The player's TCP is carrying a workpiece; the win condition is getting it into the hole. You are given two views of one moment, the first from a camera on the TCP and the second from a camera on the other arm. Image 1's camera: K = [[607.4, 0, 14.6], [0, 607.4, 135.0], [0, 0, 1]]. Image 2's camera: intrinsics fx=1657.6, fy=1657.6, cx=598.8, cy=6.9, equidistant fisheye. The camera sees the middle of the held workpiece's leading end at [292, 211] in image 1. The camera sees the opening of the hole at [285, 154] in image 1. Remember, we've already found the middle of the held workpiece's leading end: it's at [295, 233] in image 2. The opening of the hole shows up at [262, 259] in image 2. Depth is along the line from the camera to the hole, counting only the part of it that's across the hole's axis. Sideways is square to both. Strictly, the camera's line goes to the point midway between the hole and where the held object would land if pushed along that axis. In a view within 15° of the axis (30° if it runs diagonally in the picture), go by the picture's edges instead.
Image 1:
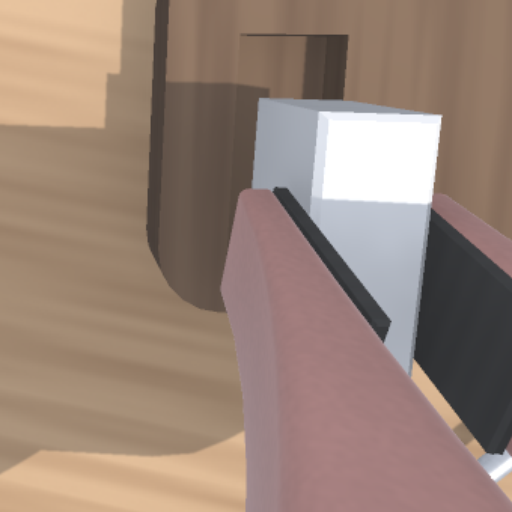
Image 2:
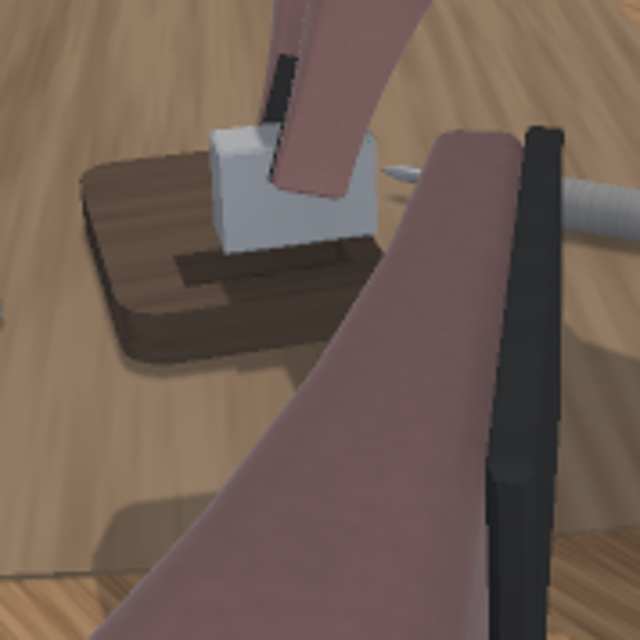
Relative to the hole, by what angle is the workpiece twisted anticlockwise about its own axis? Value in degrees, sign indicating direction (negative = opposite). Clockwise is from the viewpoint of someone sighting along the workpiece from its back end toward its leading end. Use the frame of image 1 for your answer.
-1
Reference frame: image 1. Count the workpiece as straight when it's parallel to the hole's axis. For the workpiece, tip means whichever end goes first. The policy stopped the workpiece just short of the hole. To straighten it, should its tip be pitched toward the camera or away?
Its tip should be pitched toward the camera.
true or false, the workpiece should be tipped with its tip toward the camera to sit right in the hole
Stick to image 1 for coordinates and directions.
true
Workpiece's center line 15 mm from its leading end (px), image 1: [337, 244]
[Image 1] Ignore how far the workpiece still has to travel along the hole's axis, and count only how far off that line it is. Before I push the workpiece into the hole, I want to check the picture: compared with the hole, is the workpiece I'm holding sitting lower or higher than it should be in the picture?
lower
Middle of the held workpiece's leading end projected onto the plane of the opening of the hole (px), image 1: [278, 202]
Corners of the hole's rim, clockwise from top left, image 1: [239, 33], [348, 34], [329, 271], [226, 268]
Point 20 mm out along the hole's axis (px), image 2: [256, 168]
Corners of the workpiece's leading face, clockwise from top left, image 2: [219, 231], [359, 213], [372, 234], [228, 254]
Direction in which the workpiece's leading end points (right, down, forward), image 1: [0.11, -0.13, 0.99]
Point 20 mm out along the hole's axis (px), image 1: [354, 182]
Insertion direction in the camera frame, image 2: [-0.02, 0.96, 0.29]
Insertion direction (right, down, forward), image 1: [0.05, -0.13, 0.99]
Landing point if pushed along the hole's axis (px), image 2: [296, 255]
